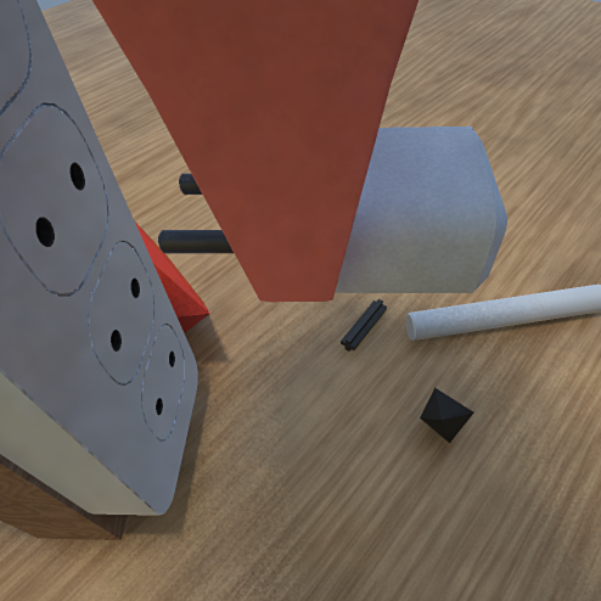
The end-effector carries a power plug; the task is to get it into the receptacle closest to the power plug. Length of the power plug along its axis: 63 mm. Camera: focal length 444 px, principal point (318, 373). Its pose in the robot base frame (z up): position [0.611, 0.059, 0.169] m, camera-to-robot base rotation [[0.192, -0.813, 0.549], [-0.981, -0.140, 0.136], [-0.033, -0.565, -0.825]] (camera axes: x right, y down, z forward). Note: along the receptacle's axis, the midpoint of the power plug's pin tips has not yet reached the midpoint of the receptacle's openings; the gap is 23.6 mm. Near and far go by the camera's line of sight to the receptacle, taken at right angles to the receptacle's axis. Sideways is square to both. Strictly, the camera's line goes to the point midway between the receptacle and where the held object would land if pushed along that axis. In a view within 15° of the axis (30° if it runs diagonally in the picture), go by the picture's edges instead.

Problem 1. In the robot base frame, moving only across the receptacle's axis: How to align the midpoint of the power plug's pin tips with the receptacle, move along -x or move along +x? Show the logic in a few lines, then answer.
Move toward the bottom of the picture ≈ -1.9 mm, along [-0.56, -0.09, -0.82]
Move to the far side ≈ 1.4 mm, along [0.81, 0.13, -0.57]
x: -1.9 × -0.56 + 1.4 × 0.81 = 2.2 mm
Answer: +x
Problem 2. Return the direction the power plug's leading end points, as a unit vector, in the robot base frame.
[-0.16, 0.99, 0.00]
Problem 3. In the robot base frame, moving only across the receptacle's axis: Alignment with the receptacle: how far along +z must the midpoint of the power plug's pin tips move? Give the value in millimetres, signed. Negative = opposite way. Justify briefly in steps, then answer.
Move toward the bottom of the picture ≈ -1.9 mm, along [-0.56, -0.09, -0.82]
Move to the far side ≈ 1.4 mm, along [0.81, 0.13, -0.57]
z: -1.9 × -0.82 + 1.4 × -0.57 = 0.8 mm
Answer: 0.8
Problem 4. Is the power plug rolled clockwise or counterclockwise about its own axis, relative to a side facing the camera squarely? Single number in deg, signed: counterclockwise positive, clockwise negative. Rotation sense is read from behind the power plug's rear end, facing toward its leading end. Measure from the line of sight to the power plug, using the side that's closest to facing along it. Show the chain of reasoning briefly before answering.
Across its leading end, its midline runs from (169, 202) to (175, 220)
Square to the camera, that would run from (171, 200) to (173, 222)
So it's rolled about 35° counterclockwise
Answer: 35
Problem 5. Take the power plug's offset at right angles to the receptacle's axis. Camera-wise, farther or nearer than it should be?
Nearer
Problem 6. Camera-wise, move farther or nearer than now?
Farther
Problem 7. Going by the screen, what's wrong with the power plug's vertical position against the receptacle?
It's low
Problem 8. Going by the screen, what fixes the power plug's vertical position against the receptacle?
Bring it higher
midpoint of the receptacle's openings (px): (62, 202)
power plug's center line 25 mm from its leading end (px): (293, 210)
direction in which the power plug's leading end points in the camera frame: [-1.00, -0.01, 0.04]
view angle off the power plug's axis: 70°
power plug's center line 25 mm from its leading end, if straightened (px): (293, 210)
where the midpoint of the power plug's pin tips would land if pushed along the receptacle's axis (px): (60, 212)
